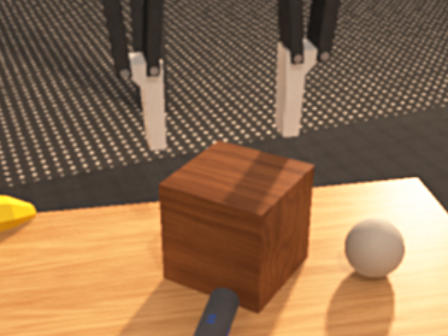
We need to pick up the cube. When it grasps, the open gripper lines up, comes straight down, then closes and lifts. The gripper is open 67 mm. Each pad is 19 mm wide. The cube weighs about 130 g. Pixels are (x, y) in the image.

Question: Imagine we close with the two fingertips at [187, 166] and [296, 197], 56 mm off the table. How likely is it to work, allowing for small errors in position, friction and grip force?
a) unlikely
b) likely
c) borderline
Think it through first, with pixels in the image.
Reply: Way in: clear.
The fingers overlap it by 4 mm from their tips.
Width at the pads: 60 mm
Once gripped, the pads press on it head-on.
Weight: about 130 g
Center of mass: [237, 222], 1 mm horizontally from the middle of where it's gripped
The pads can hold that.
Answer: b
